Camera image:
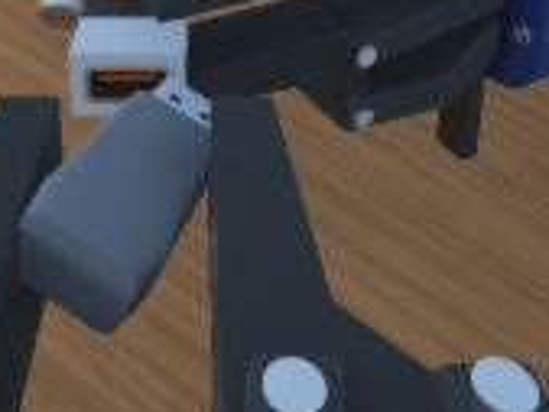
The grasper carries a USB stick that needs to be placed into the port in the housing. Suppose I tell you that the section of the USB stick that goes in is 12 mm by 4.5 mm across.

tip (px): [194, 106]
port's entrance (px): [128, 85]
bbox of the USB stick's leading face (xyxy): [155, 74, 233, 138]
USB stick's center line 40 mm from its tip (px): [89, 245]
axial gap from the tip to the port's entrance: 0.7 cm
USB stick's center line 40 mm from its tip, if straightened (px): [194, 321]
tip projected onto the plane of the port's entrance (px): [194, 84]
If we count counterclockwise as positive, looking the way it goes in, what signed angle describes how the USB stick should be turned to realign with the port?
25°
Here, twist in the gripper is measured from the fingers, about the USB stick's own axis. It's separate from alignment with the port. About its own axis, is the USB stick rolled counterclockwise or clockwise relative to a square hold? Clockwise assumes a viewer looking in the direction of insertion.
clockwise
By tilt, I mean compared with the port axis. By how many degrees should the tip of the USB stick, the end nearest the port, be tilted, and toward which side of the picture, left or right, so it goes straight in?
17° to the left
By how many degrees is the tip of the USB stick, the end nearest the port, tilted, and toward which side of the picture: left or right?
17° to the right
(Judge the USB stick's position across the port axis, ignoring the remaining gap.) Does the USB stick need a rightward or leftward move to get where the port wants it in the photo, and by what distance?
Leftward, 11 mm
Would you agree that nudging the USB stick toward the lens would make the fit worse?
Yes
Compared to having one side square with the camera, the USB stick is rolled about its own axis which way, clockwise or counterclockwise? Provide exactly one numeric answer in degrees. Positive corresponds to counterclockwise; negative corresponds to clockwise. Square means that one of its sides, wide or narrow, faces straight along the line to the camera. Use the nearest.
8
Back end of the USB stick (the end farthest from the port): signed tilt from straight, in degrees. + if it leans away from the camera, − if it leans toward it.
-10°
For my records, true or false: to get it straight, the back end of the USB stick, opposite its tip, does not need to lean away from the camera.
False
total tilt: 20 deg
